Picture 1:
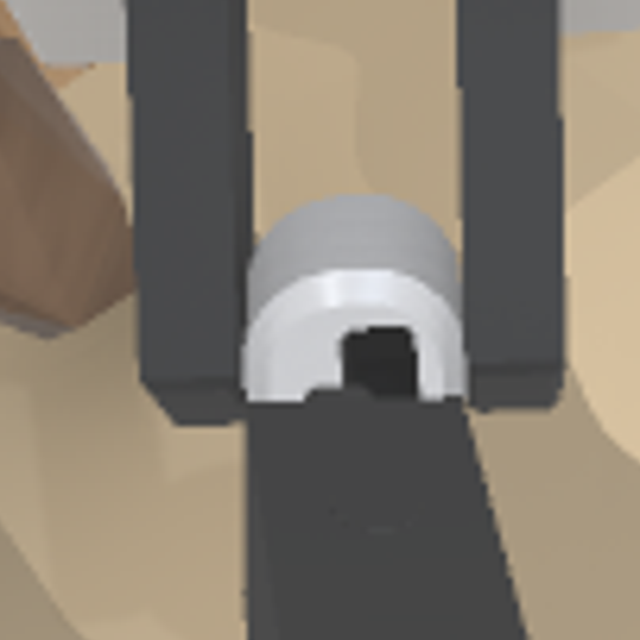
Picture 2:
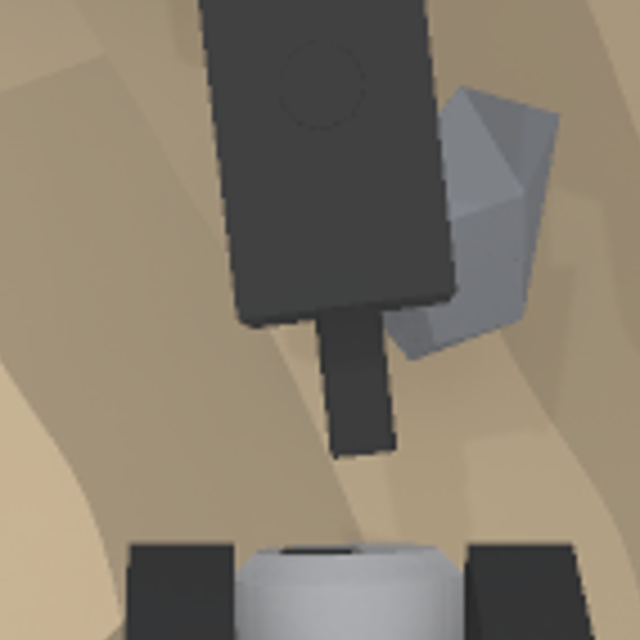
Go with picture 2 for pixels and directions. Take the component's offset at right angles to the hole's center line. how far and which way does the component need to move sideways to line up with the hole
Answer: 3.7 mm left
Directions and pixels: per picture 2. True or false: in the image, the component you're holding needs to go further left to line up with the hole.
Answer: True
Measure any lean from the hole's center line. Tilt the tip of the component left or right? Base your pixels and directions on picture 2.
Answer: Left
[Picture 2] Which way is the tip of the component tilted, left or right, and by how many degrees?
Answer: Right, 5 degrees
